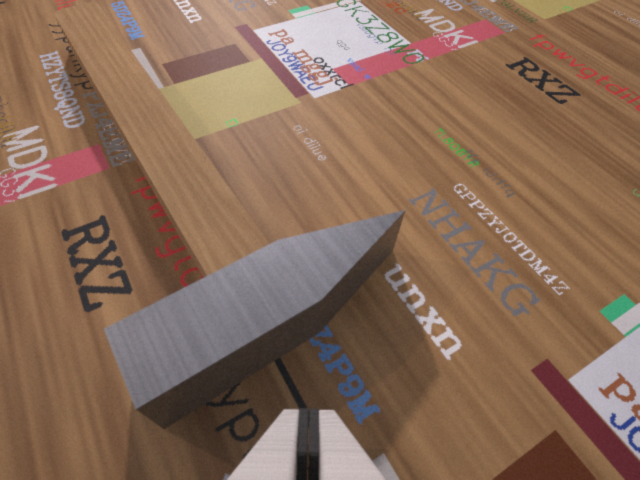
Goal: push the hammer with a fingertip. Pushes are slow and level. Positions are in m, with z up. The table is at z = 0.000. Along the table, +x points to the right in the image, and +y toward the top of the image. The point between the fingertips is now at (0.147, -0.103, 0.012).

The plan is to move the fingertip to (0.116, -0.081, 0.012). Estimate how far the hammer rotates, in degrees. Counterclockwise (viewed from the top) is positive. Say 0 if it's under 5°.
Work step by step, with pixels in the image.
The push goes from (308, 422) to (191, 332).
In the image, it goes mostly left.
The center of mass is at (239, 282).
The push's line passes below the center of mass.
Pushing left, below the center of mass, turns it clockwise.
Answer: -23

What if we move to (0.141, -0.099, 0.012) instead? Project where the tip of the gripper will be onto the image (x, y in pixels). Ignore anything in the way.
(281, 401)
